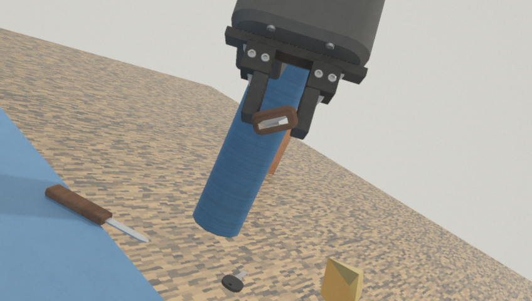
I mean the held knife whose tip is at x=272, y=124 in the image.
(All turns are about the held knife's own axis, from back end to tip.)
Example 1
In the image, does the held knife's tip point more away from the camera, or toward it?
toward
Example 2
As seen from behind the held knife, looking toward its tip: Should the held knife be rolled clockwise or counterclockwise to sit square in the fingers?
counterclockwise
